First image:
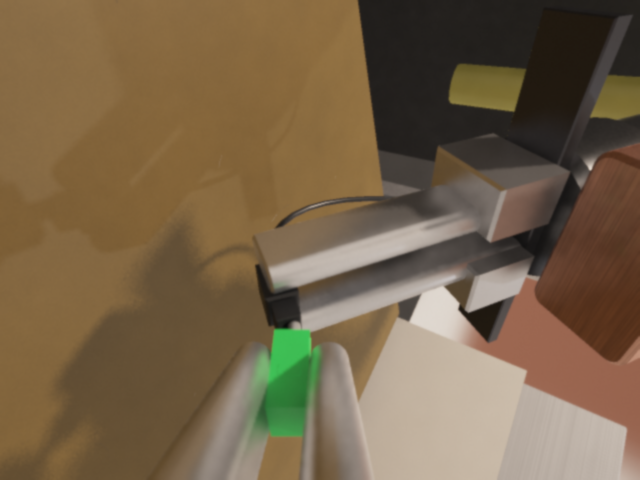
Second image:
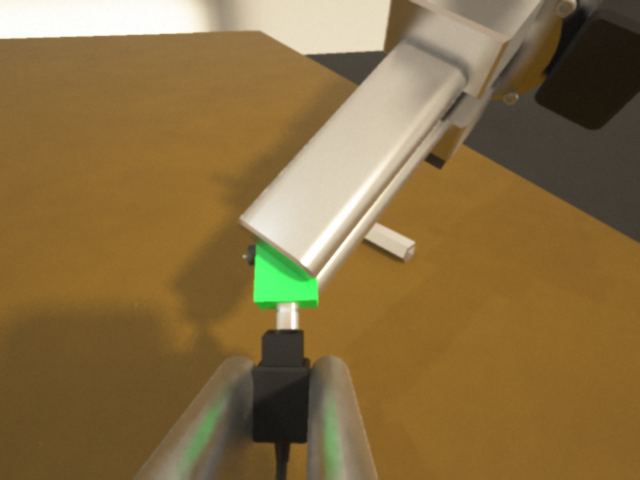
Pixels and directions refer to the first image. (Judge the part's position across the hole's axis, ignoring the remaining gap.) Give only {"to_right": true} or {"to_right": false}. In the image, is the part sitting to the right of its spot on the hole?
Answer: {"to_right": true}
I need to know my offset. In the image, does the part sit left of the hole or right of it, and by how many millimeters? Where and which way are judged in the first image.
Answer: Right of it, 1 mm
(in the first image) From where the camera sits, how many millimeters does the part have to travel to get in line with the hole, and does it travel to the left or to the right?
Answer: 1 mm, to the left
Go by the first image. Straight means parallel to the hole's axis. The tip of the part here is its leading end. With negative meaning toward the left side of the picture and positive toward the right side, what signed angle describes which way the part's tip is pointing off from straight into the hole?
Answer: +19°
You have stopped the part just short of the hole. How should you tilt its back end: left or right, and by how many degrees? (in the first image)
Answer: Right, 19°
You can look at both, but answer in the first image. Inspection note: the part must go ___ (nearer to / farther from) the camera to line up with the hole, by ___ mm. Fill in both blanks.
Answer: Farther from, 1 mm
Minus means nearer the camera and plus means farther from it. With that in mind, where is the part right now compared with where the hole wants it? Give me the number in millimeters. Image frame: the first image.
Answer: -1 mm
